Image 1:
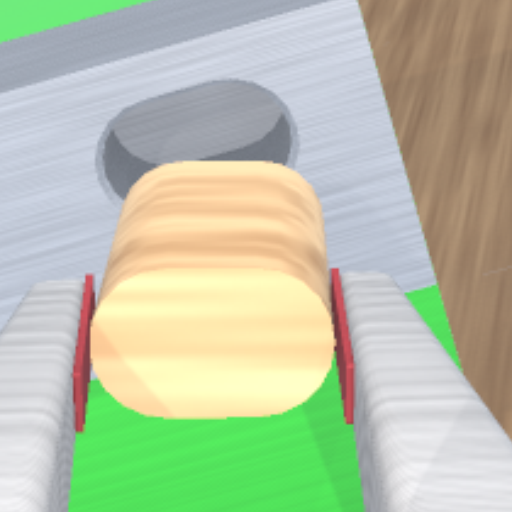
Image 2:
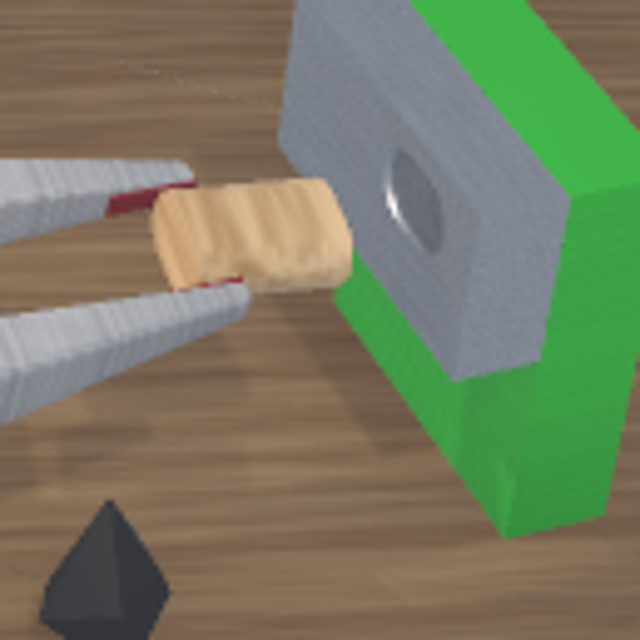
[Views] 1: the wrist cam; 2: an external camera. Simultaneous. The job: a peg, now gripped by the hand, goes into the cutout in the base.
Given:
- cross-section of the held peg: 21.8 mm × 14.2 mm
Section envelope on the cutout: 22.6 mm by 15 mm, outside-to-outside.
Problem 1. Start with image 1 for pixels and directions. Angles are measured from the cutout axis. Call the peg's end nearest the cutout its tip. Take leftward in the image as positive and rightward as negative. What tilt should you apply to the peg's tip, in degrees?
2°

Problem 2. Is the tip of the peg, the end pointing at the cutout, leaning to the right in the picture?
Yes

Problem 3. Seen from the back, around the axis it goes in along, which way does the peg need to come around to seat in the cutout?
Counterclockwise

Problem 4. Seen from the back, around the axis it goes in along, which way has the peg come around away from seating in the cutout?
Clockwise

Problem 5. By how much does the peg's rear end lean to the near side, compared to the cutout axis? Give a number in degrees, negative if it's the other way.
+7

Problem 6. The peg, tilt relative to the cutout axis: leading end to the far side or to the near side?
far side

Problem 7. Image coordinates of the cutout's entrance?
[197, 153]

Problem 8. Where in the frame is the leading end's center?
[222, 224]

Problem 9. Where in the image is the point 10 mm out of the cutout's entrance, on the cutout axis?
[197, 189]

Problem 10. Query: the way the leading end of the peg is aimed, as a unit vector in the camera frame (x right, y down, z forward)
[-0.03, -0.21, 0.98]

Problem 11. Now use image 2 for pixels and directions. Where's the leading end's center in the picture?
[326, 231]

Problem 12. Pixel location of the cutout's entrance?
[414, 202]

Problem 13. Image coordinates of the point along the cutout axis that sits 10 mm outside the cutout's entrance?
[366, 212]

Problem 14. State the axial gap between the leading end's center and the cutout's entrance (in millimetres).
19.5 mm

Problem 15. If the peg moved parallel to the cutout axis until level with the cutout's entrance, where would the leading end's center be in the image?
[420, 212]

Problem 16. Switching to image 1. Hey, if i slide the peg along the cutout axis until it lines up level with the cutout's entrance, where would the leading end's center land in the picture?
[219, 150]
